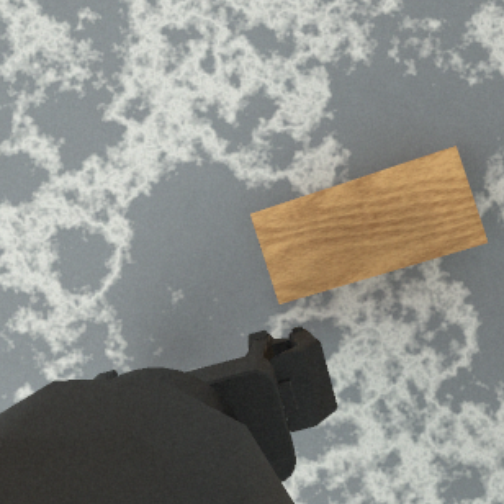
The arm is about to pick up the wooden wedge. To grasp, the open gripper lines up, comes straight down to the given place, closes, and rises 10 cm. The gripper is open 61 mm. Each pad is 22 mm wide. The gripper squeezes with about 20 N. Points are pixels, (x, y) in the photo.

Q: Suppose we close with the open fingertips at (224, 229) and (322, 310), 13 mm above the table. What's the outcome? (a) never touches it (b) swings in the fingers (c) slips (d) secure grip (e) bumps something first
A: a
